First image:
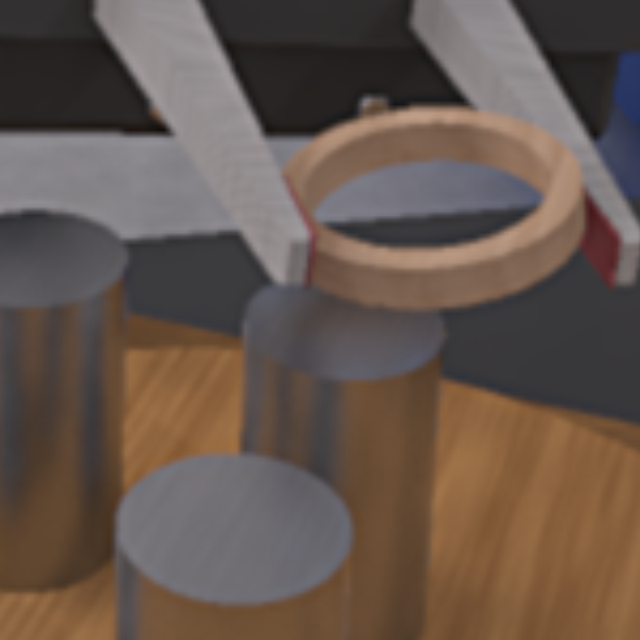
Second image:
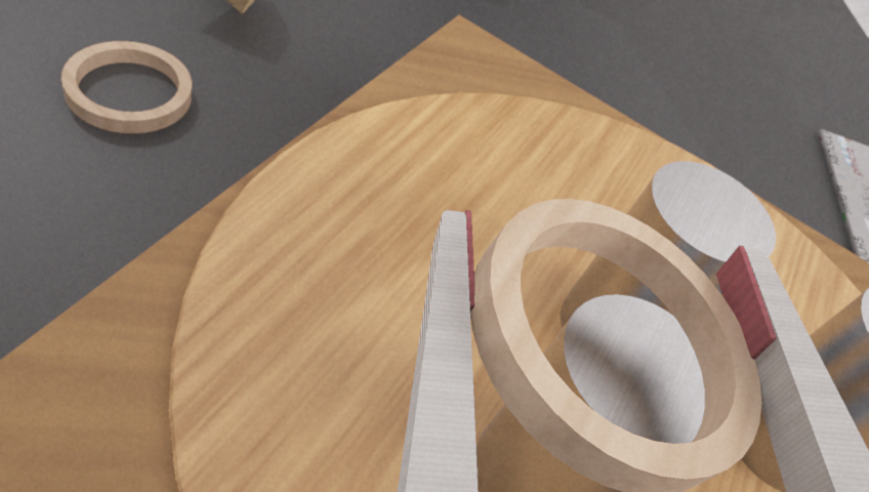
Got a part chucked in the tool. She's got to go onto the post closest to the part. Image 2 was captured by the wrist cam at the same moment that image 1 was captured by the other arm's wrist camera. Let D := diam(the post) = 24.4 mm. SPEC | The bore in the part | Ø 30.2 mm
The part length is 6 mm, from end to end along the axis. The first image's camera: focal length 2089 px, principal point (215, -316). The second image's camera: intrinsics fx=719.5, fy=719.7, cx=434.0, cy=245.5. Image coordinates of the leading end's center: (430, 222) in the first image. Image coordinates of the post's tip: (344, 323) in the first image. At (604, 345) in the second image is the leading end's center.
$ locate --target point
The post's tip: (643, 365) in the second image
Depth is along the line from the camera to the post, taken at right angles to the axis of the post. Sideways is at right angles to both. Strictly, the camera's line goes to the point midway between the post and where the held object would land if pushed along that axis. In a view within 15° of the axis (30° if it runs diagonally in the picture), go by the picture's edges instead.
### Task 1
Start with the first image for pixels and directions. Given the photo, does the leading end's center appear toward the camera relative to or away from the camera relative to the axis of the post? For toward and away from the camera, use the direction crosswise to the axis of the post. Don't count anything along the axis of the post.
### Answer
Away
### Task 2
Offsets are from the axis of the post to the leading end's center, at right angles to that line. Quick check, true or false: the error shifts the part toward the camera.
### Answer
False
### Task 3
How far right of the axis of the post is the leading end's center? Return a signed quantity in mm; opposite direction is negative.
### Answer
10
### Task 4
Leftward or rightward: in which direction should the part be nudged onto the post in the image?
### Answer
Leftward
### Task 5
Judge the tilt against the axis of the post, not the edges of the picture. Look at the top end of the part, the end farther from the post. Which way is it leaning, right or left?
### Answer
Left
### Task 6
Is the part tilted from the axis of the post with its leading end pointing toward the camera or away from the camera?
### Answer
Away
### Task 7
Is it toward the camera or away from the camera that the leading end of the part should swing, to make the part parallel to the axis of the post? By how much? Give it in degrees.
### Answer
Toward, 3 degrees
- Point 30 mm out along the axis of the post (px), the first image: (356, 96)
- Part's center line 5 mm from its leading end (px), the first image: (426, 186)
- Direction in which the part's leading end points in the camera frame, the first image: [0.11, 0.95, 0.28]
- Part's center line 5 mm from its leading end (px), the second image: (628, 324)
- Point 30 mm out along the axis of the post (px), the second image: (774, 233)
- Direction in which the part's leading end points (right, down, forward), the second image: [-0.41, 0.58, 0.70]
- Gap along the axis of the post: 10 mm
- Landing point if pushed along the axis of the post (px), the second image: (571, 383)
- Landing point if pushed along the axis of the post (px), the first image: (425, 295)
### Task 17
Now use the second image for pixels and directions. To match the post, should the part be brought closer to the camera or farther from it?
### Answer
Farther
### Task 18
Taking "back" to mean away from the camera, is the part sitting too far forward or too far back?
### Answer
too far forward
